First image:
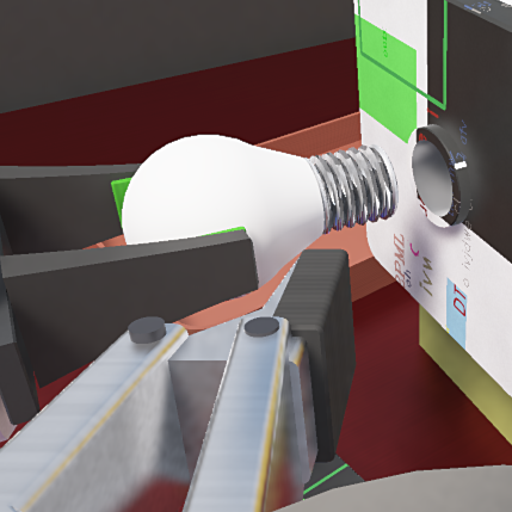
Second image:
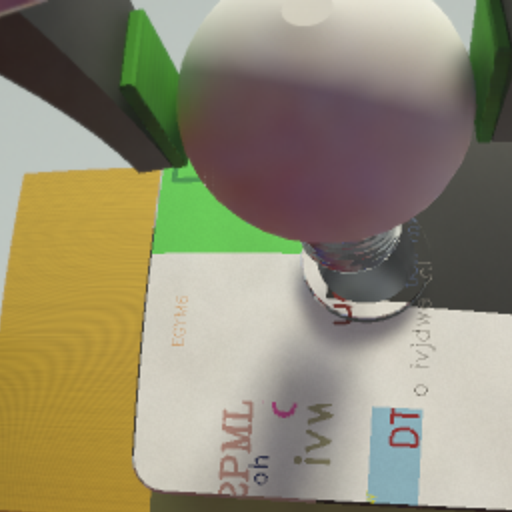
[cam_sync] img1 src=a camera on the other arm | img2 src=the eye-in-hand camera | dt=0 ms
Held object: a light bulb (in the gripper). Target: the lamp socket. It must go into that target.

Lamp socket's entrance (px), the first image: [431, 178]
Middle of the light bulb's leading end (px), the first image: [383, 180]
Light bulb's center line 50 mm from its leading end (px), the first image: [234, 214]
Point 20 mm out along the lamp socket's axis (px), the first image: [379, 193]
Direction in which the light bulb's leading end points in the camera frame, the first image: [0.86, -0.25, 0.44]
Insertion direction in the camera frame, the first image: [0.83, -0.29, 0.47]
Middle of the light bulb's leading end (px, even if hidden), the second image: [350, 227]
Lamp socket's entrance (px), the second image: [366, 256]
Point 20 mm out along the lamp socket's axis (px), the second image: [366, 229]
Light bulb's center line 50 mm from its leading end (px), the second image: [330, 121]
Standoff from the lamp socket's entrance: 1.65 cm
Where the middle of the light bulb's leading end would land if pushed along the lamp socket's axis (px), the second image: [351, 249]
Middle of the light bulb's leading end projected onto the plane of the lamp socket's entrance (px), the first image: [425, 168]

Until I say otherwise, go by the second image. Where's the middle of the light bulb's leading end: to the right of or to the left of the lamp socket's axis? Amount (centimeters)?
Left, 0.39 cm

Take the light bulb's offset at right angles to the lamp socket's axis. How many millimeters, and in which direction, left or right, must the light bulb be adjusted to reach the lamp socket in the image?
3.9 mm, right

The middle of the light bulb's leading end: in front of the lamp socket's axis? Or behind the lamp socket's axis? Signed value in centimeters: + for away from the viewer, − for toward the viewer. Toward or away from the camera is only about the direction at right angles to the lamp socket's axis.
0.21

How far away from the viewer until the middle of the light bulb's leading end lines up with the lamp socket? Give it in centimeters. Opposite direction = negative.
-0.21

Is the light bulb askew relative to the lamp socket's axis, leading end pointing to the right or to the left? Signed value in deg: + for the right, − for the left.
3

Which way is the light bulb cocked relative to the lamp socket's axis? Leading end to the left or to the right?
Right

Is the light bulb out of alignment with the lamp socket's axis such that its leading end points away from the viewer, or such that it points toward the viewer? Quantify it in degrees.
Toward, 1 deg

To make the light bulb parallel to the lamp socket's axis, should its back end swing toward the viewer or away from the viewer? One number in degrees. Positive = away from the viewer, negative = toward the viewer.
-1
